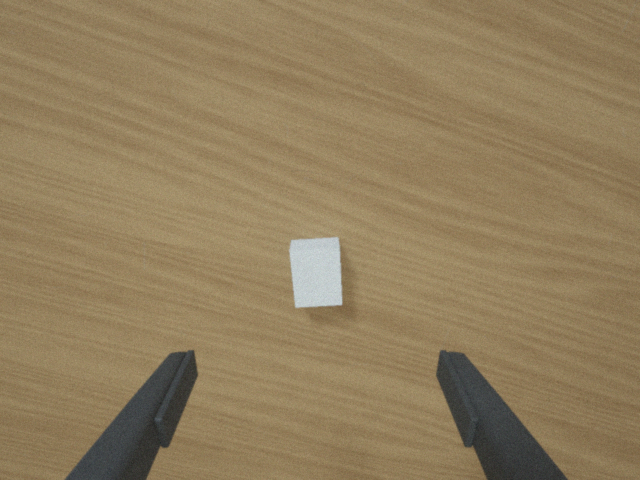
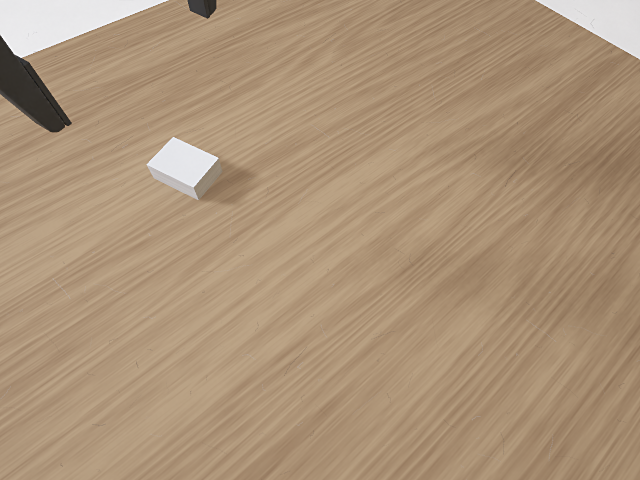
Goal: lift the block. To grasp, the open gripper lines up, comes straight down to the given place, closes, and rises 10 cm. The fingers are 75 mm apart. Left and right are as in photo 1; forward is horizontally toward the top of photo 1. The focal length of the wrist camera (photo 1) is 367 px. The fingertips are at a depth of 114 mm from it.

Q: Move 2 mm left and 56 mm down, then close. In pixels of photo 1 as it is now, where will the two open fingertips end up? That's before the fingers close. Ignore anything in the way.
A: (230, 274) and (396, 275)

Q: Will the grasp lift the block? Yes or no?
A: No
